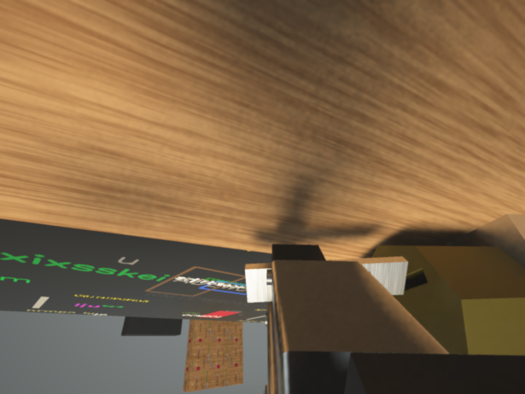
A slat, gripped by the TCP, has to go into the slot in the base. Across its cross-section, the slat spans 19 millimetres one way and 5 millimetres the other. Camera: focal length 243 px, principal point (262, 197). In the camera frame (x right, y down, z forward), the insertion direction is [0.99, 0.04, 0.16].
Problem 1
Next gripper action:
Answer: Swing the slat's back end 10 degrees closer to the camera, pivoting on its tip. Roll it 40 degrees clockwise, as seen from its back end. Shift the slat 2.8 mm down in the image and 11.3 mm farther from the camera. Then push it straight in.
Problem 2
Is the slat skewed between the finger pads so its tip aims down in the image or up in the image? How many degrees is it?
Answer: 3 degrees up
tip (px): (403, 275)
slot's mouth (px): (411, 280)
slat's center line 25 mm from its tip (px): (354, 277)
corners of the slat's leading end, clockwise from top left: (402, 256), (408, 261), (403, 294), (398, 288)
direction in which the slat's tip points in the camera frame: [1.00, -0.05, 0.01]
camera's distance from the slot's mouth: 16.6 cm
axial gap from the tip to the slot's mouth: 13.3 mm
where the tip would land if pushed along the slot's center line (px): (426, 275)
